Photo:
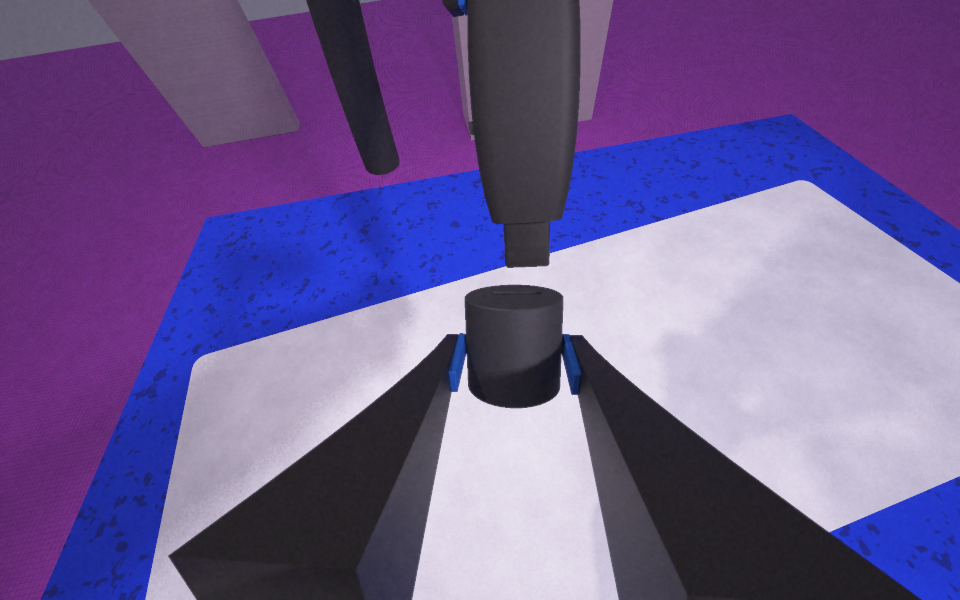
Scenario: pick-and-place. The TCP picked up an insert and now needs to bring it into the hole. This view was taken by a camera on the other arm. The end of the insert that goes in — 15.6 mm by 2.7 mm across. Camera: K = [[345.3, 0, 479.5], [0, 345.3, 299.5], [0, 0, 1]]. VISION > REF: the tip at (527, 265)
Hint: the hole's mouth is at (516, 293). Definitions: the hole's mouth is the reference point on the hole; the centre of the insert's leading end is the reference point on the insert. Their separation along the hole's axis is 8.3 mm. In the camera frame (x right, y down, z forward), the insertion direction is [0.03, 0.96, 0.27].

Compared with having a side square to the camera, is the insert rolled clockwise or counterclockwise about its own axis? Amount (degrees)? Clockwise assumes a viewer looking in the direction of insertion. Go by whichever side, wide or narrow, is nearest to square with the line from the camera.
2° counterclockwise

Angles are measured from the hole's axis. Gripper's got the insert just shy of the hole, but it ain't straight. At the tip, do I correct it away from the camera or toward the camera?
Toward

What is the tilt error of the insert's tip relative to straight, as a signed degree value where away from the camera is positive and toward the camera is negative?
+9°

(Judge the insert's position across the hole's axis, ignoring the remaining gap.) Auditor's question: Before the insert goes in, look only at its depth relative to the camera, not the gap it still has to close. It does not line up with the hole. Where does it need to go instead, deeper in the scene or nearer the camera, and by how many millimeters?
Nearer the camera, 6.3 mm

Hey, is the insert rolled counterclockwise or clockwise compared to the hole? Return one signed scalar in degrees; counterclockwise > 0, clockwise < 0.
0

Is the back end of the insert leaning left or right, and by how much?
Left, 2°

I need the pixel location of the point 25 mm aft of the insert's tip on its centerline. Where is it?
(525, 192)

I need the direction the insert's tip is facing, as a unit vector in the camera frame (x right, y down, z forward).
[0.08, 0.91, 0.41]

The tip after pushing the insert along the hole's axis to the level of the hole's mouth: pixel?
(527, 288)

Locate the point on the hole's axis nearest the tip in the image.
(516, 269)

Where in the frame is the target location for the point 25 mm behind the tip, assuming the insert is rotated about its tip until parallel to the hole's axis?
(528, 192)
